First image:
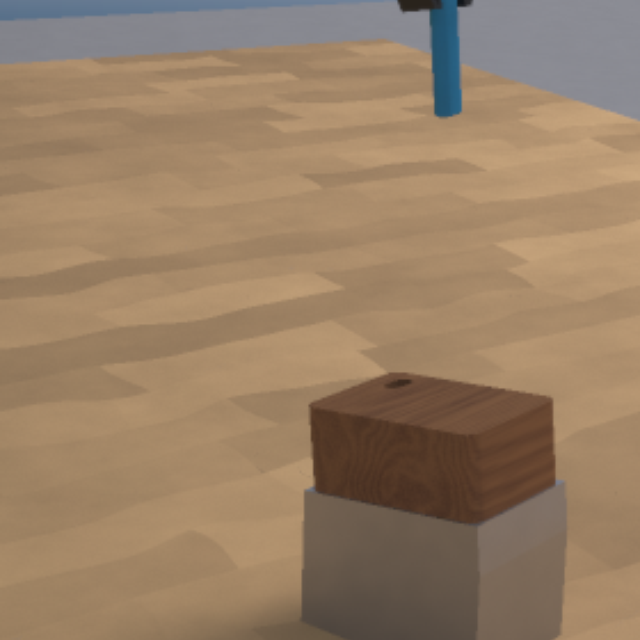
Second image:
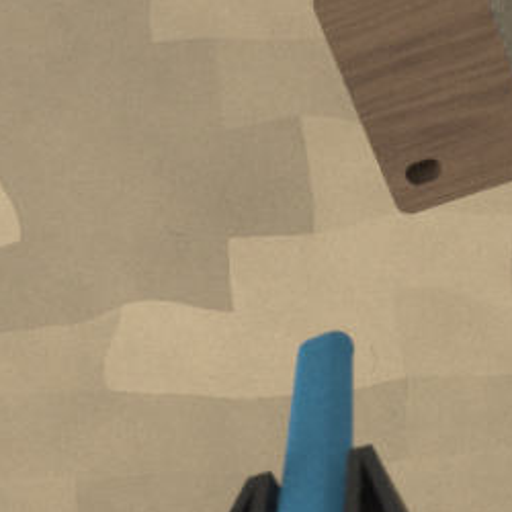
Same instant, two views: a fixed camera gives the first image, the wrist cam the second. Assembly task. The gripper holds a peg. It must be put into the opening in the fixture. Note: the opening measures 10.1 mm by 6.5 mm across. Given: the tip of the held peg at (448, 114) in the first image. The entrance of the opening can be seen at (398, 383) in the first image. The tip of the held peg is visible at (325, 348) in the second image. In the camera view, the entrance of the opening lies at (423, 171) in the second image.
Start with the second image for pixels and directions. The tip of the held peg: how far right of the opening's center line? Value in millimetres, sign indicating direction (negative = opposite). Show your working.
Tip at (325, 348), opening at (423, 171)
Gap along the axis ≈ 83.9 mm
Pushed straight in, it lands at (350, 151)
Its miss has a component of 73.6 px left
Scale that way ≈ 3.84 px/mm
Offset = 73.6 / 3.84 = 19.2 mm
=> -19.2

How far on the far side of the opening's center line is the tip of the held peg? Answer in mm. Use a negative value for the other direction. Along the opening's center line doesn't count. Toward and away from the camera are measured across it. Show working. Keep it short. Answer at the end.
The second image: tip at (325, 348), opening at (423, 171)
The first image: tip at (448, 114), opening at (398, 383)
Let g be the gap along the axis, d the offset away from the second image's camera, and s the offset to the right in the second image
s ≈ -19.2 mm
In the second image it looks 28.4 mm out along the axis: 0.42 g + 0.9 d + 0.09 s = 28.4
In the first image it looks 81.4 mm out along the axis: 0.96 g + 0.25 d - 0.12 s = 81.4
Solving: g = 83.9 mm, d = -5.7 mm
=> -5.7

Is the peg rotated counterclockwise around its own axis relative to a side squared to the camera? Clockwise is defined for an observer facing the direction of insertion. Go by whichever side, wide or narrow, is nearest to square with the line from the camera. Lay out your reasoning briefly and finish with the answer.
Across its tip, its midline runs from (301, 357) to (349, 340)
Square to the camera, that would run from (299, 347) to (351, 350)
So it's rolled about 25° counterclockwise
=> yes

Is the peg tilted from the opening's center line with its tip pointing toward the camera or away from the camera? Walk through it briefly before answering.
If it were straight, the peg would be seen about 37° from end-on
It's seen about 32° from end-on
Its back end leans 37 - 32 = 5° toward the camera, so its tip points away from the camera
=> away

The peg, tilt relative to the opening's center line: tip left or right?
left

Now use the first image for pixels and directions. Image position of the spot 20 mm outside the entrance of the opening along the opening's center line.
(394, 321)

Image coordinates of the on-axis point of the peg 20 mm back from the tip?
(445, 50)

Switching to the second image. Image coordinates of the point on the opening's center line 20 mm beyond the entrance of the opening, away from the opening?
(426, 206)

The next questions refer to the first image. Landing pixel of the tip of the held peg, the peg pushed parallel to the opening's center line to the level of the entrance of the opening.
(461, 375)

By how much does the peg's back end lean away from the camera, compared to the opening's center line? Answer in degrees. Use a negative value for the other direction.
-6

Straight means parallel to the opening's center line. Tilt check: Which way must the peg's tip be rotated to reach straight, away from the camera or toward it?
The tip must be rotated 6° toward the camera.
